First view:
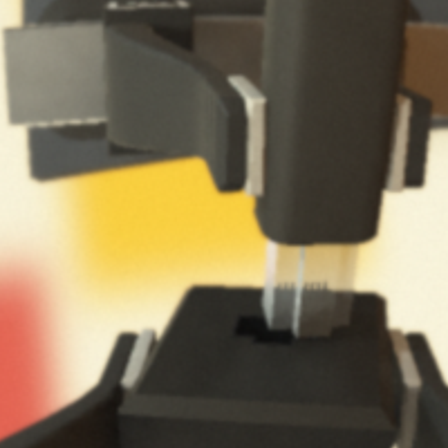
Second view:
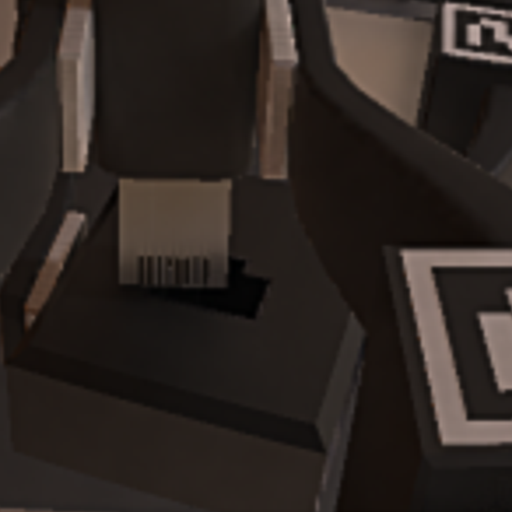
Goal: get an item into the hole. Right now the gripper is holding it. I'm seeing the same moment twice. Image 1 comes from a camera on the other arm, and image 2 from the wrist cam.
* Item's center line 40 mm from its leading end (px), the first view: (332, 47)
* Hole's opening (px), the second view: (211, 287)
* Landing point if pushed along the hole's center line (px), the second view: (173, 281)
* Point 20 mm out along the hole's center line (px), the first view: (276, 197)
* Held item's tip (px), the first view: (305, 316)
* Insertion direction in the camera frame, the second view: [-0.04, 0.86, 0.52]
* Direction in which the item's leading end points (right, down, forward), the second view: [-0.01, 0.92, 0.38]
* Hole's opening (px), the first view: (276, 327)

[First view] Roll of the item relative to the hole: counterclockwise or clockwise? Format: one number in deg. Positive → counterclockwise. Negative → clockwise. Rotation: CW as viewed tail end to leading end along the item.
+17
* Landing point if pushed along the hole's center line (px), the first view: (305, 326)

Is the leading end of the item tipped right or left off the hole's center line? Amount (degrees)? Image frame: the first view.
Left, 4°

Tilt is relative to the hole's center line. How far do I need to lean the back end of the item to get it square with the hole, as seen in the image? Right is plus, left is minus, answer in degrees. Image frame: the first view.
-4°
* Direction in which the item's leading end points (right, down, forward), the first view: [-0.06, 0.82, 0.57]
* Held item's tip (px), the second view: (173, 270)

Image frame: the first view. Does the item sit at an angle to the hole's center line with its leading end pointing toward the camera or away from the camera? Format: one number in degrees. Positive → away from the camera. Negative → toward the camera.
+8

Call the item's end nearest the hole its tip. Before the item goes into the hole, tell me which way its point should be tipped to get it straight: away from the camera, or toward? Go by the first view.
Toward
